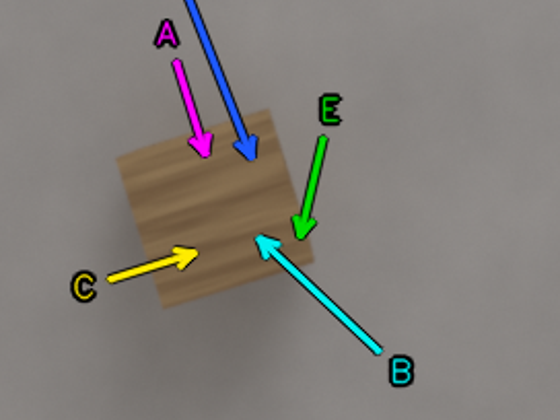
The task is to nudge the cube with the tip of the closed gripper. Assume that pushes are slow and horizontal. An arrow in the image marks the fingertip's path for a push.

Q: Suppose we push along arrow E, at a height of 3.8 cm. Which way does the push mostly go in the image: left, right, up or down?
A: down

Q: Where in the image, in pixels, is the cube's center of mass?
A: (219, 201)

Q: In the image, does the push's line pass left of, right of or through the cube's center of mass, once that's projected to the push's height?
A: Right of it

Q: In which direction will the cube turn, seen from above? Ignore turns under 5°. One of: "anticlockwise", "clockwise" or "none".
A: clockwise
